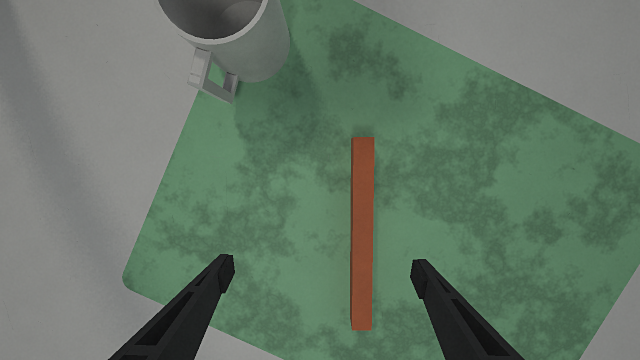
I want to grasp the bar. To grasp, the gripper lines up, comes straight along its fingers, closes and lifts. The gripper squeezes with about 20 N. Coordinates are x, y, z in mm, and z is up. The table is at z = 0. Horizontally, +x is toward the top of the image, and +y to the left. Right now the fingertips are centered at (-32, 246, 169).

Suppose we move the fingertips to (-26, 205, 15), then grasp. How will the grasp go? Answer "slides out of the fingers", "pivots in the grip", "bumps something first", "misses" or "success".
success

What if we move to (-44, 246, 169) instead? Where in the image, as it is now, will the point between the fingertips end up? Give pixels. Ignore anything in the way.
(322, 289)

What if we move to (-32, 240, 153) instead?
(332, 252)

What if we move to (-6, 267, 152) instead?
(283, 204)

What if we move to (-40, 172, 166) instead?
(471, 280)

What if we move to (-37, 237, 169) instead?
(340, 276)

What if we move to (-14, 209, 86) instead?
(369, 199)

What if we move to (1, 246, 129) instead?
(322, 186)

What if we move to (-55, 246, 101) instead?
(323, 256)
